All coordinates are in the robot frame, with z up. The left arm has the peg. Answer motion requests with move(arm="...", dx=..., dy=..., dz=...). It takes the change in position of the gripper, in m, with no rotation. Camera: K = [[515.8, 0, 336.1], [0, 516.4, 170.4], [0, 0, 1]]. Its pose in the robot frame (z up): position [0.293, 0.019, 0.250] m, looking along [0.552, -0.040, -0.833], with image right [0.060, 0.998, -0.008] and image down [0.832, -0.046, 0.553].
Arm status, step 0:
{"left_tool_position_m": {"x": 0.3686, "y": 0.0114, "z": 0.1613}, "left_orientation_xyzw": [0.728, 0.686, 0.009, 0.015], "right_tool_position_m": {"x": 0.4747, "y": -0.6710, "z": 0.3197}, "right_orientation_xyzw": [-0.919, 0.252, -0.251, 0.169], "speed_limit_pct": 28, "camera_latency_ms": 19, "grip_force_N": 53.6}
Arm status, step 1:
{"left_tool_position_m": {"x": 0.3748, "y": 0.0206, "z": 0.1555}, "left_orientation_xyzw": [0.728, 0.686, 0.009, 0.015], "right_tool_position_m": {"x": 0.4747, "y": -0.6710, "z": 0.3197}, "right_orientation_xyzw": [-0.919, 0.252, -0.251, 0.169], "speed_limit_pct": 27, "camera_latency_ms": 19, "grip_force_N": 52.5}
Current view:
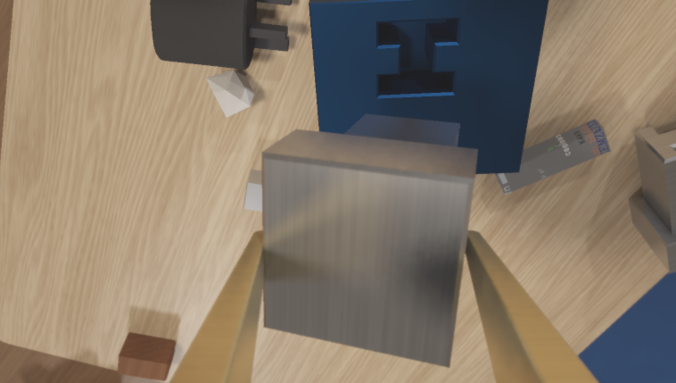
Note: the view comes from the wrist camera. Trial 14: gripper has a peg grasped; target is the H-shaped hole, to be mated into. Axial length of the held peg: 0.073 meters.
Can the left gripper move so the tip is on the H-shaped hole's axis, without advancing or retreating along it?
move(arm="left", dx=-0.0152, dy=0.0090, dz=0.0000)
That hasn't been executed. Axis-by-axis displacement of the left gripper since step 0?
{"x": 0.0062, "y": 0.0092, "z": -0.0058}
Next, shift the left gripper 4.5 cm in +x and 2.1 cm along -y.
move(arm="left", dx=0.0450, dy=-0.0210, dz=0.0000)
